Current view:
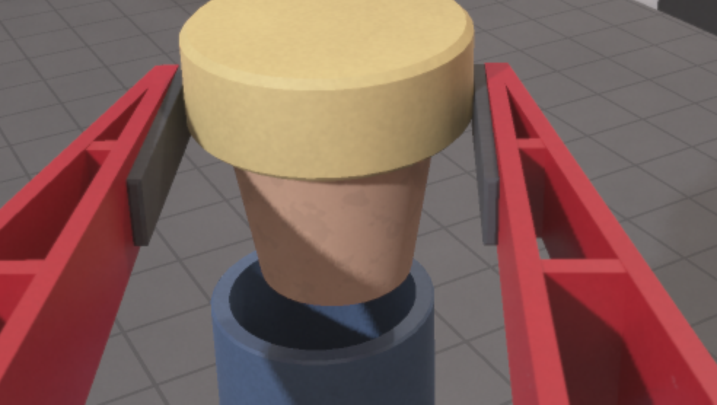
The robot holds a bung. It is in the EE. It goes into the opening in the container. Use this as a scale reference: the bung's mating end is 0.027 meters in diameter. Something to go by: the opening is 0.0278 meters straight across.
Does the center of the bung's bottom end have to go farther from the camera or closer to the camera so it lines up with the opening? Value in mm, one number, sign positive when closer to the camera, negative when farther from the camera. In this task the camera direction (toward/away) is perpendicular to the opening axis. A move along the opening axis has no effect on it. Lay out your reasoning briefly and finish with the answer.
Bottom at [336, 261], opening at [322, 291]
Gap along the axis ≈ 9.1 mm
Pushed straight in, it lands at [339, 314]
Its miss has a component of 23.7 px closer to the camera
Scale that way ≈ 4.0 px/mm
Offset = 23.7 / 4.0 = 5.9 mm
Final answer: -5.9
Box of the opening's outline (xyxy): [229, 241, 416, 350]
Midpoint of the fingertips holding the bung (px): [332, 92]
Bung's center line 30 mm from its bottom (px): [328, 67]
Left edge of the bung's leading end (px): [261, 265]
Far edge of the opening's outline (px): [321, 241]
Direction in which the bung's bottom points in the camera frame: [0.02, 0.92, 0.40]
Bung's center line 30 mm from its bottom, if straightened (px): [329, 66]
